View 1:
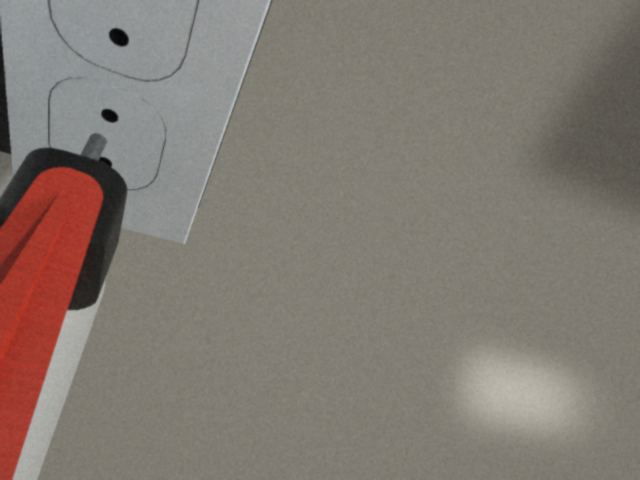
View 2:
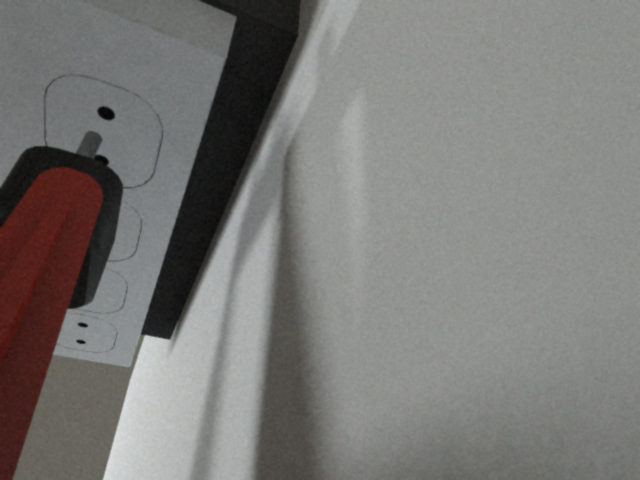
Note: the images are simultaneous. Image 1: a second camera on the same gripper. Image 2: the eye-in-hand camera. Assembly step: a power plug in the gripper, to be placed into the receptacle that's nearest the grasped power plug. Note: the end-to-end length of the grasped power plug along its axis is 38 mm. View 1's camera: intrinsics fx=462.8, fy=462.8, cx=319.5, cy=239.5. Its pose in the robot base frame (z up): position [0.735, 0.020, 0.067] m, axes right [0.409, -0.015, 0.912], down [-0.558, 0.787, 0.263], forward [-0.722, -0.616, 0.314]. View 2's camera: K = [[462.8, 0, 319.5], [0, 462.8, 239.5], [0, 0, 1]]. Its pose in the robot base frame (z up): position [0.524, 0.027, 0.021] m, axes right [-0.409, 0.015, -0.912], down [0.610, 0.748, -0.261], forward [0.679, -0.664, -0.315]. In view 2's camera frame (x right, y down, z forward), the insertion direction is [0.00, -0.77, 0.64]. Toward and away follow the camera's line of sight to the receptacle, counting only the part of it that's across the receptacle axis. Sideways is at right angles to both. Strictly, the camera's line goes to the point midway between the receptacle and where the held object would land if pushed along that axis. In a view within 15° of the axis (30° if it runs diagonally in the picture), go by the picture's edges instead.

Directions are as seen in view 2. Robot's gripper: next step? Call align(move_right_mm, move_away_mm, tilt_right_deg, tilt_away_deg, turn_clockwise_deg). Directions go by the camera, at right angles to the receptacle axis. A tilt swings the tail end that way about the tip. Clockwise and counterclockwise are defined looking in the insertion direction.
align(0.1, -0.1, 0, 0, 0)

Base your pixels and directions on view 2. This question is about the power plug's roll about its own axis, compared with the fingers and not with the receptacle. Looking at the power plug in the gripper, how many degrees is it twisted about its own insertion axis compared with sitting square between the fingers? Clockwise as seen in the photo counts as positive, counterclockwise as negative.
-7°

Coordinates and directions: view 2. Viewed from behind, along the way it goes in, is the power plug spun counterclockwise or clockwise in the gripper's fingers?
counterclockwise
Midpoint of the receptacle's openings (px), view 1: (106, 140)
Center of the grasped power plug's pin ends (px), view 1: (96, 163)
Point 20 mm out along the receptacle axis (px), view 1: (85, 186)
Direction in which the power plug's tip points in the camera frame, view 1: [0.00, -0.77, 0.64]
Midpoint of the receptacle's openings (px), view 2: (103, 138)
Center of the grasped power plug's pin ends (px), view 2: (92, 161)
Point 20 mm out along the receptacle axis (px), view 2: (81, 184)
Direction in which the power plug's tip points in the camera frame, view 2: [0.00, -0.77, 0.64]
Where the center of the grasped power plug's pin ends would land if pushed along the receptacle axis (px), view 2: (103, 138)
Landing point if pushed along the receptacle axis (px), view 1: (107, 140)

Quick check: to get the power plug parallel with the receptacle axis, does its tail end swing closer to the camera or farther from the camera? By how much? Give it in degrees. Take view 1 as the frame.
0°
